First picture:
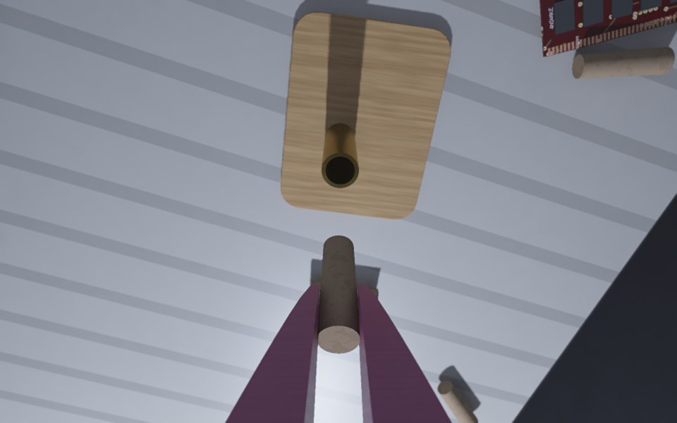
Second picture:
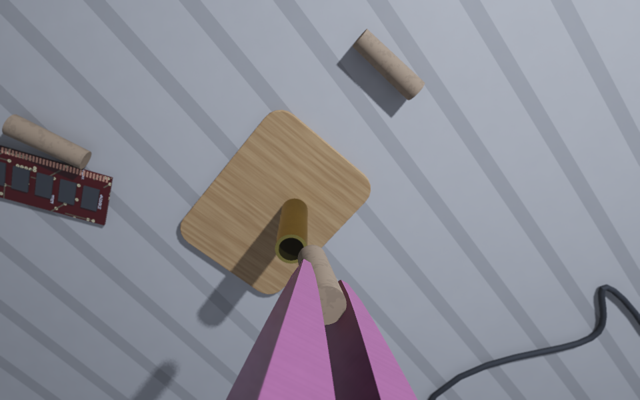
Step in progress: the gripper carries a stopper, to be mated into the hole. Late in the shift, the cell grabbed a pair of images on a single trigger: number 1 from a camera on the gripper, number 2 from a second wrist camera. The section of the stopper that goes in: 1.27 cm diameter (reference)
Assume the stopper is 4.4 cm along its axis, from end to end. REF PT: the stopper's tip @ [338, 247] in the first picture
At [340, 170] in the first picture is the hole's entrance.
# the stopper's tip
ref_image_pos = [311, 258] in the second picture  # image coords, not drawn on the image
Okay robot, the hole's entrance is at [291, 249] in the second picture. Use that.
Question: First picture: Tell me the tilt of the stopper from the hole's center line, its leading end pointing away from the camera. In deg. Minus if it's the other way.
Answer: -10
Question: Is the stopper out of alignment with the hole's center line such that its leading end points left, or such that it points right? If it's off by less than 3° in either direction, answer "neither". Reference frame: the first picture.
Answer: neither
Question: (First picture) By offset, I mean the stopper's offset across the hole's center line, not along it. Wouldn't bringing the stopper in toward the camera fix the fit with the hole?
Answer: Yes
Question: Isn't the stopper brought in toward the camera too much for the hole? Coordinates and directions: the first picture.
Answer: No
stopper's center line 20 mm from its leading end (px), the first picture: [338, 283]
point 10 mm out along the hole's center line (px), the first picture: [340, 178]
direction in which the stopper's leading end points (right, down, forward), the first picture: [0.00, -0.58, 0.81]
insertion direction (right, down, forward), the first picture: [0.00, -0.43, 0.90]
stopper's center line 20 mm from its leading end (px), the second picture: [317, 276]
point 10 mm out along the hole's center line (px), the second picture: [290, 258]
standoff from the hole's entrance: 37.3 mm
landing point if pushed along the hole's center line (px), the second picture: [311, 222]
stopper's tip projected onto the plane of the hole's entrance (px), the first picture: [338, 207]
